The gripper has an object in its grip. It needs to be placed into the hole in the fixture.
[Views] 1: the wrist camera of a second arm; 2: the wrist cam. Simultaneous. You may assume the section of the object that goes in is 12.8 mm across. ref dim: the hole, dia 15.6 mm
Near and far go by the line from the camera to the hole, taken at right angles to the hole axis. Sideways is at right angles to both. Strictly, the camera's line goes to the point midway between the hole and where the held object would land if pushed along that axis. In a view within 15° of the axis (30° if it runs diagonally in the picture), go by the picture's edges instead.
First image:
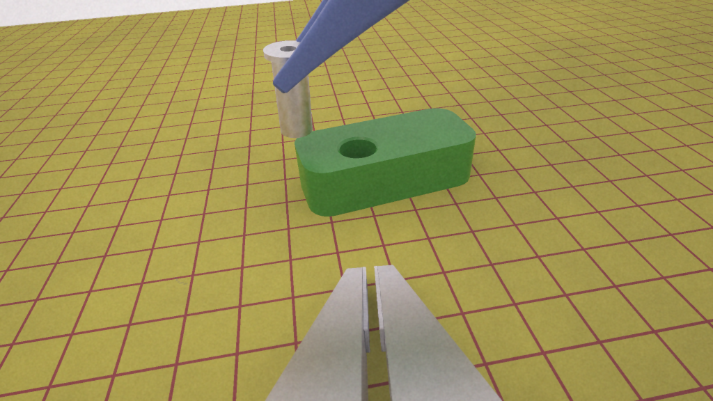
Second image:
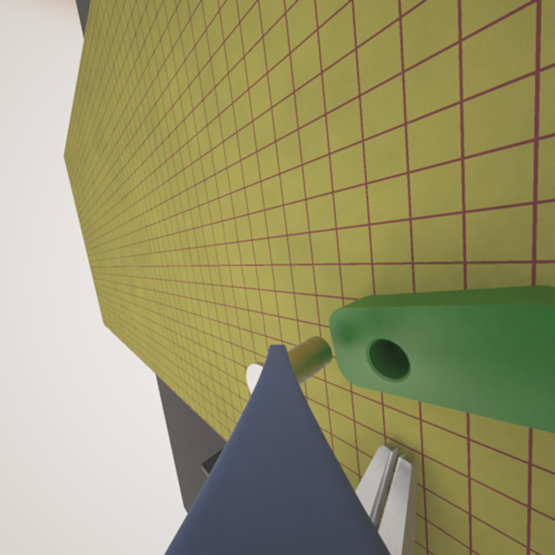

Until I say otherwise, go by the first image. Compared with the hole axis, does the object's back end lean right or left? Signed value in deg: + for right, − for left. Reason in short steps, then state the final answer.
Tip at [296, 129]
30 mm back along its center line: [288, 54]
If it were straight, that would be at [285, 54]
The difference has a component of 3.4 px right
At about 2.84 px/mm, that's 3.4 / 2.84 = 1.2 mm
Its back end leans asin(1.2 / 30) = 2° that way, so its tip points left
Final answer: 2
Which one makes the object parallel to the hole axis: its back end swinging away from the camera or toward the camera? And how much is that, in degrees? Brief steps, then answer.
If it were straight, the object would be seen about 62° from end-on
It's seen about 61° from end-on
Its back end leans 62 - 61 = 1° toward the camera, so its tip points away from the camera
Final answer: away, 1°
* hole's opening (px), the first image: [357, 147]
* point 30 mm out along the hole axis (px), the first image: [354, 77]
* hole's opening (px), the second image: [386, 360]
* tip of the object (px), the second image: [319, 350]
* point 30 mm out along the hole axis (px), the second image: [340, 399]
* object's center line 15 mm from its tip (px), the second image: [296, 366]
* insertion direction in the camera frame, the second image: [0.74, -0.20, 0.65]
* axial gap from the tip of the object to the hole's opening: 10.2 mm
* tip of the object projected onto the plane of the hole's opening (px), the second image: [334, 341]
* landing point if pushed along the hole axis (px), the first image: [300, 151]
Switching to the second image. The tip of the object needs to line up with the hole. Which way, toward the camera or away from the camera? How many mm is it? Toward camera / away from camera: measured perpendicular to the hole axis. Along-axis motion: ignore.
toward, 16.8 mm
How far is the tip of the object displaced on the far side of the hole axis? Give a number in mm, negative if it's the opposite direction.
16.8
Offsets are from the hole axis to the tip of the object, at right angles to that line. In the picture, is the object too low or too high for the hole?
It's too high in the picture.
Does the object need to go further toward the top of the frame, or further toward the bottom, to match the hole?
Further toward the bottom
